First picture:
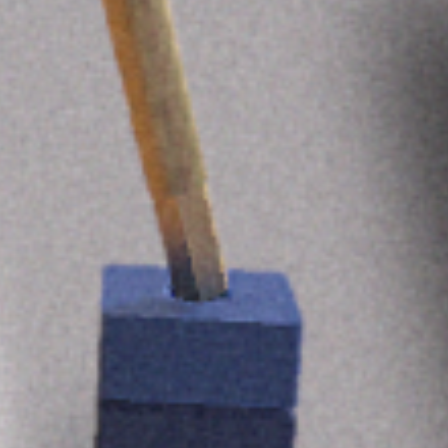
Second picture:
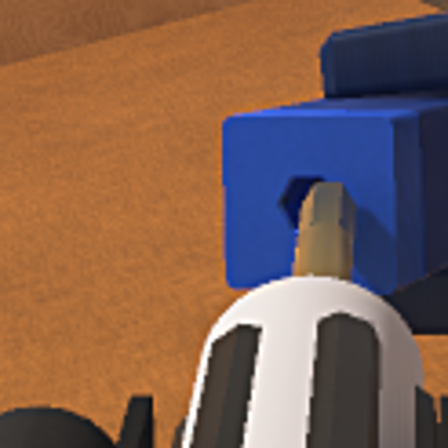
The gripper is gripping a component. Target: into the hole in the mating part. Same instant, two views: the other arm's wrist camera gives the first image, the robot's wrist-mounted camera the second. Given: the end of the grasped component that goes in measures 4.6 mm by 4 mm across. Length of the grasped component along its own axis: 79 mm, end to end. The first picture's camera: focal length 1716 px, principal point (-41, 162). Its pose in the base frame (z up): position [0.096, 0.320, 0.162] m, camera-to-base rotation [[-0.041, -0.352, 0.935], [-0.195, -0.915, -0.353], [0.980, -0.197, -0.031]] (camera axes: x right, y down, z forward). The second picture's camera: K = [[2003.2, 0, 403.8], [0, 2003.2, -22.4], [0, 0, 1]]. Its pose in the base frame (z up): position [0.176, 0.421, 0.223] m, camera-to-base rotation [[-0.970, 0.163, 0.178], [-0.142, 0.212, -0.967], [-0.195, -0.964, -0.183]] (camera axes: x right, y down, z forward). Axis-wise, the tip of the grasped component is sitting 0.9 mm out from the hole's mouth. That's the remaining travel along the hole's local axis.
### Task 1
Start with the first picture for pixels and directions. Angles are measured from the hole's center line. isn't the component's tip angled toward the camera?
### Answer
no
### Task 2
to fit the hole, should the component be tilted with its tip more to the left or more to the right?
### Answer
left
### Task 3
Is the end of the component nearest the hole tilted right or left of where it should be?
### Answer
right
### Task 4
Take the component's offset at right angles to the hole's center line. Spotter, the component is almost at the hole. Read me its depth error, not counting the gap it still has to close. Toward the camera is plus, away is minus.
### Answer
+2.4 mm
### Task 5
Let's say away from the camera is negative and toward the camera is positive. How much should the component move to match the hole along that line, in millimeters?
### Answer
-2.4 mm
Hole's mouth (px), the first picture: (197, 292)
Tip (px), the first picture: (202, 289)
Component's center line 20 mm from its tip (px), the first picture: (149, 64)
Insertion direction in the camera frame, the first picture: [-0.02, 0.98, 0.19]
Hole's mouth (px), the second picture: (307, 204)
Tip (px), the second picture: (329, 203)
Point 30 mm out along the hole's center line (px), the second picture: (145, 255)
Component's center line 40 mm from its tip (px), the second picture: (307, 424)
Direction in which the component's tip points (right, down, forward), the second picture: [0.00, -0.26, 0.97]
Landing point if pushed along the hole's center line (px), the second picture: (333, 202)
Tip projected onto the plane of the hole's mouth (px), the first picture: (201, 300)
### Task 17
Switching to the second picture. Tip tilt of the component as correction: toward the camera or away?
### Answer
As correction, the tip should be tilted 15° toward the camera.
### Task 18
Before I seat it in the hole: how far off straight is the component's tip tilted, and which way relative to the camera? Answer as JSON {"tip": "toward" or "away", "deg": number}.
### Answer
{"tip": "away", "deg": 15}
